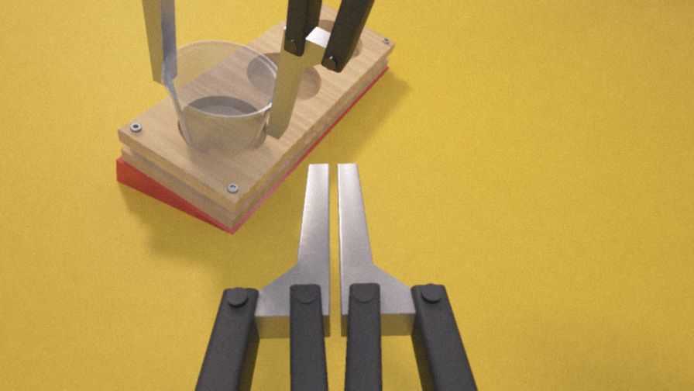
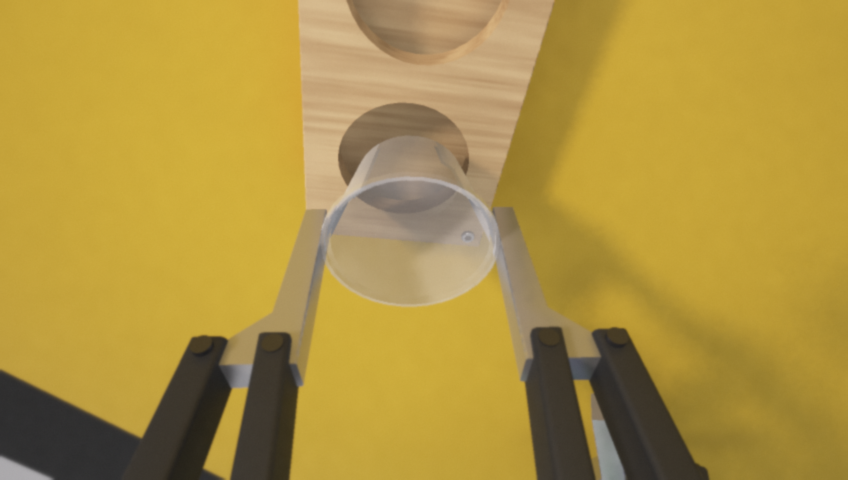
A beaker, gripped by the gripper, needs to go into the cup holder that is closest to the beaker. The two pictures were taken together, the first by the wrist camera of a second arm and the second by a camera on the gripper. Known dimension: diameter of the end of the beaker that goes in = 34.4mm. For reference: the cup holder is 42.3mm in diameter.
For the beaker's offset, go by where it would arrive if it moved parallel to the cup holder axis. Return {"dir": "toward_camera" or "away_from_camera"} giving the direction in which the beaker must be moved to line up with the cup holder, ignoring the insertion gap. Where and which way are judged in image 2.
{"dir": "toward_camera"}

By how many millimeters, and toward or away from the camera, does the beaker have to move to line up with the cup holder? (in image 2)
5.8 mm toward the camera.

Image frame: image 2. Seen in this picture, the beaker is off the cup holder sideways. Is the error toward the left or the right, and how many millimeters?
Toward the right, 1.9 mm

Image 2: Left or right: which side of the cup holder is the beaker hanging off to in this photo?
right

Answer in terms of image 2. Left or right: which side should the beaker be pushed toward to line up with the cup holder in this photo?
left
